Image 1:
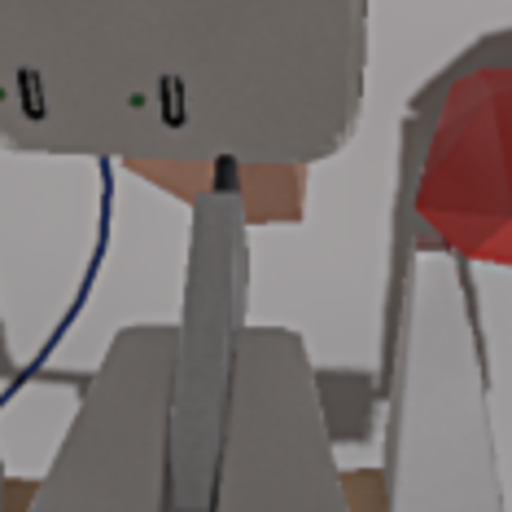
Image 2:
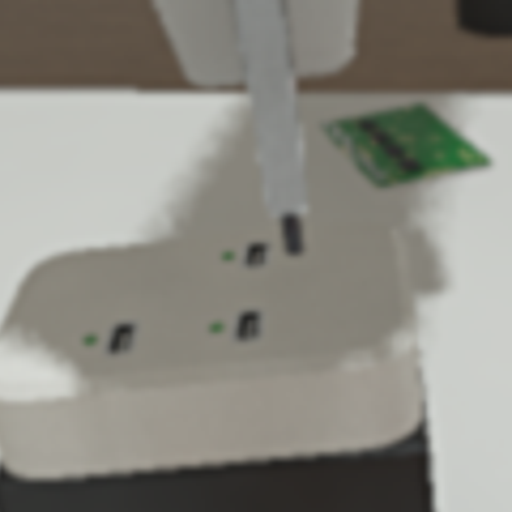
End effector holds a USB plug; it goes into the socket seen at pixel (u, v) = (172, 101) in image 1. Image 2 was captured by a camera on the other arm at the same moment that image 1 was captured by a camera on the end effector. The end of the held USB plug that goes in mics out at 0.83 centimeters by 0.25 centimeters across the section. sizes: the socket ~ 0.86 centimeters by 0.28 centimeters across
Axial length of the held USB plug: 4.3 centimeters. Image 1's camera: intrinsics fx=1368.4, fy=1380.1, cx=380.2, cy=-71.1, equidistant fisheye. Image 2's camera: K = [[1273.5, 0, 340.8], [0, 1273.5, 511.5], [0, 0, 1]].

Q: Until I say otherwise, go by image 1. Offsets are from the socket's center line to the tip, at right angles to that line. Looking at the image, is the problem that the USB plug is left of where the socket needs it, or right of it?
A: It's right of it.

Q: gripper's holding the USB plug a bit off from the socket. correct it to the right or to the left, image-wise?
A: to the left

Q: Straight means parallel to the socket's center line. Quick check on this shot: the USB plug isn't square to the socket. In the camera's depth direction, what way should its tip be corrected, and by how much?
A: Away from the camera, 5°

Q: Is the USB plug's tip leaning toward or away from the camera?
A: It's leaning toward the camera.

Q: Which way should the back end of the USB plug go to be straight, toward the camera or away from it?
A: Toward the camera, by 5°.
